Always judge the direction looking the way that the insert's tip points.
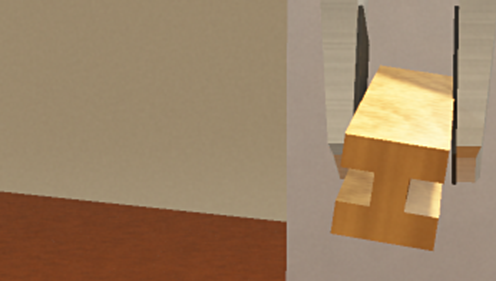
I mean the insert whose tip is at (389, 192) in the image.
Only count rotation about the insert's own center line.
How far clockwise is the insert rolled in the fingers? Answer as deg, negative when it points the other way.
-8.1

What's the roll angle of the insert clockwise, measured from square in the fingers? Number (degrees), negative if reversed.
-8.1
